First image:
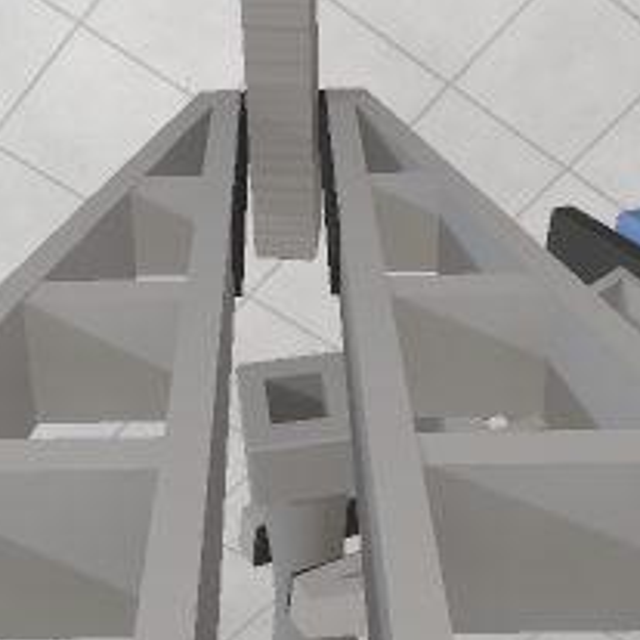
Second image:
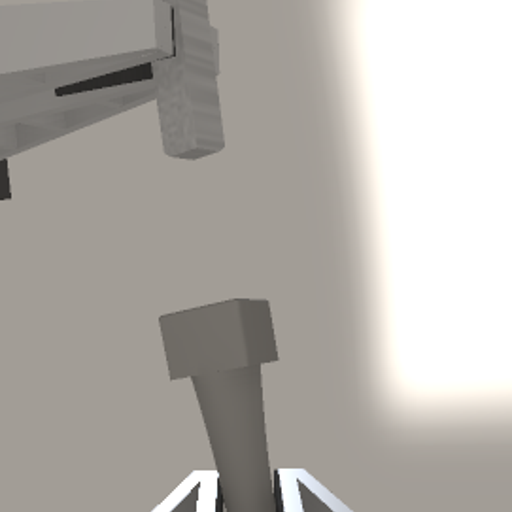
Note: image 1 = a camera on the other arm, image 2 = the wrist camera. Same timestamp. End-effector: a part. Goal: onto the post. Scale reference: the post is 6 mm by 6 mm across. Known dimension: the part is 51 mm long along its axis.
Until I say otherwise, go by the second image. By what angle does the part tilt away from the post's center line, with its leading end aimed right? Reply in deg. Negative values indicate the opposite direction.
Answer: -3

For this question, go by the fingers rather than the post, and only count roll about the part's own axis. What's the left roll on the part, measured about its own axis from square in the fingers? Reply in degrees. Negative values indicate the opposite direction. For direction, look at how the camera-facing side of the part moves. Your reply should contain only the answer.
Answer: 23

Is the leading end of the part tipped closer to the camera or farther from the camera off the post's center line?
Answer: farther

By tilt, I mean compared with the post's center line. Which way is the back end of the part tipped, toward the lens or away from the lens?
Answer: Toward the lens

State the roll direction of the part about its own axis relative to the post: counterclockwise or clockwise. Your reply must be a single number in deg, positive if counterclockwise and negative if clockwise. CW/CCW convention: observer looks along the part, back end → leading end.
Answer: -14
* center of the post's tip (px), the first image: (289, 244)
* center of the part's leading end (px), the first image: (296, 397)
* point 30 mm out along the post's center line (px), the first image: (297, 457)
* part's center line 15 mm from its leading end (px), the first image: (303, 486)
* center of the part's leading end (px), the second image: (214, 307)
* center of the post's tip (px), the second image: (195, 154)
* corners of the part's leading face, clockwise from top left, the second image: (155, 316), (236, 297), (270, 299), (195, 315)
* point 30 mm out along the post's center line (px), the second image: (224, 371)
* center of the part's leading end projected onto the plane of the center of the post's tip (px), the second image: (193, 154)
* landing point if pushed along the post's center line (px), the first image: (290, 245)

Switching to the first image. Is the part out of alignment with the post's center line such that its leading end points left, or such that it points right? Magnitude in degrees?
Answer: 1° left
